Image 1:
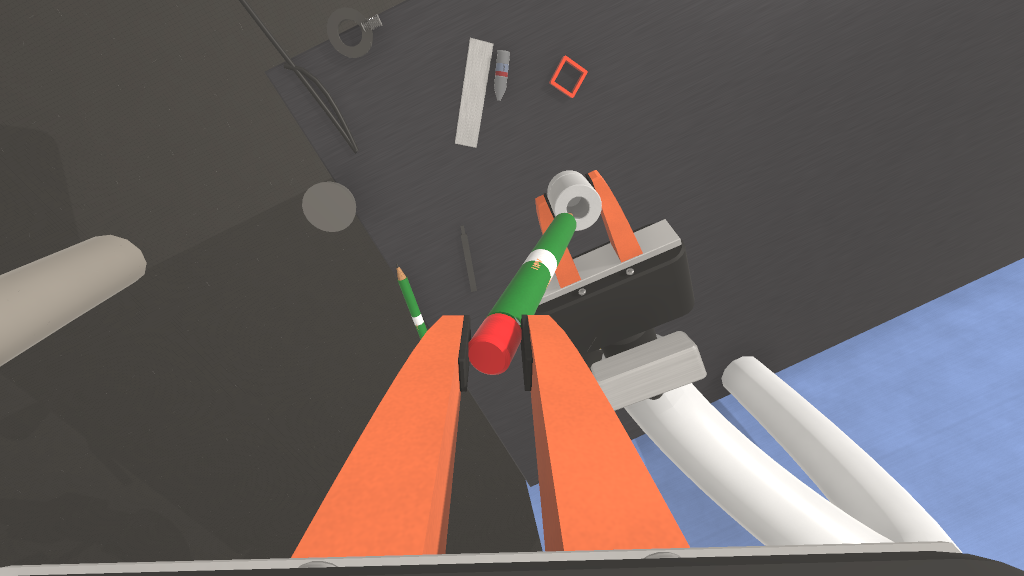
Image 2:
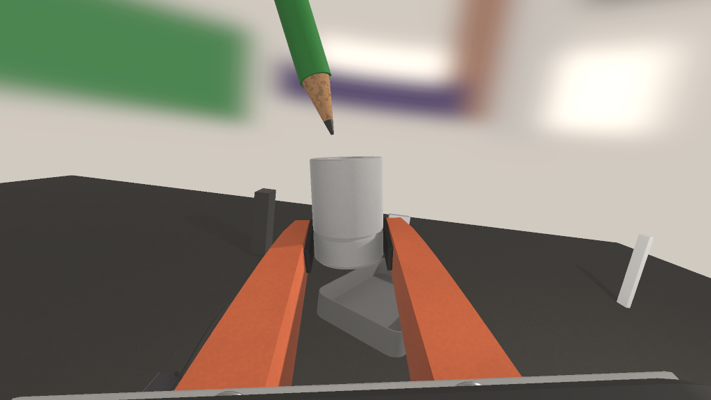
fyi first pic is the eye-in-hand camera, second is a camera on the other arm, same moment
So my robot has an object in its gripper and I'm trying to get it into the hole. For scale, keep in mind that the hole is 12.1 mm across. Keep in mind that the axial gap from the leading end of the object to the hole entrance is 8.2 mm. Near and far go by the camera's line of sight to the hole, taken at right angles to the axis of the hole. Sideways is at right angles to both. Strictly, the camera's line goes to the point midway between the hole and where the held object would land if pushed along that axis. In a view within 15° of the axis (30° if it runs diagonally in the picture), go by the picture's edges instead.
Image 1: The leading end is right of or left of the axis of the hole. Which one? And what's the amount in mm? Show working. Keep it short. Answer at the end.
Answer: Leading end at [571, 213], hole at [578, 208]
Gap along the axis ≈ 8.2 mm
Pushed straight in, it lands at [568, 208]
Its miss has a component of 8.5 px left
Scale that way ≈ 1.92 px/mm
Offset = 8.5 / 1.92 = 4.4 mm
Answer: left, 4.4 mm
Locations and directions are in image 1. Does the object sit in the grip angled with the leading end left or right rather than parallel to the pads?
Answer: right
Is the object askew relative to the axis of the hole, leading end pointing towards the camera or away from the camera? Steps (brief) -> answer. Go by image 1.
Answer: Leading end at [571, 213]
50 mm back along its center line: [552, 245]
If it were straight, that would be at [590, 250]
The difference has a component of 20.3 px towards the camera
At about 2.23 px/mm, that's 20.3 / 2.23 = 9.1 mm
Its back end leans asin(9.1 / 50) = 10° that way, so its leading end points away from the camera
Answer: away
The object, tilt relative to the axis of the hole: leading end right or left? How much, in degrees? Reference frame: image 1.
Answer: right, 14°
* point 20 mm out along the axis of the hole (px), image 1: [585, 220]
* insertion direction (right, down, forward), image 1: [-0.03, -0.46, 0.89]
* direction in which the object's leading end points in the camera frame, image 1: [0.28, -0.42, 0.86]
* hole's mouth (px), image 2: [346, 157]
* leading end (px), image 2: [332, 134]
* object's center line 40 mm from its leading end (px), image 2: [298, 23]
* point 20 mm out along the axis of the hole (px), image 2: [344, 97]
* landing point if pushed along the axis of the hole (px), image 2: [333, 157]
